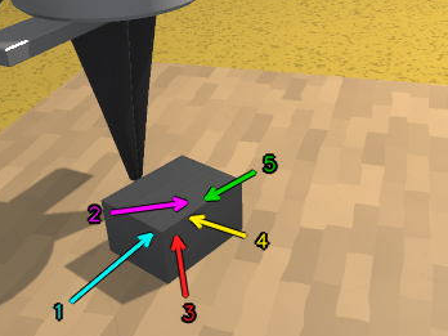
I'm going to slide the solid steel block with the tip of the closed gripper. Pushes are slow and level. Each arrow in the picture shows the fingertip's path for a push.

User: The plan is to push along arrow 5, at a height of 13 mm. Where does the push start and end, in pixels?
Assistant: From (253, 172) to (206, 198)

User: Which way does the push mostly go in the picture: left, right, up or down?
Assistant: left

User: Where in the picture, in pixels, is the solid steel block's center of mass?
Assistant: (175, 215)

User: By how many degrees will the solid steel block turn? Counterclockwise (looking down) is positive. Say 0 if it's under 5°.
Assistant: 0
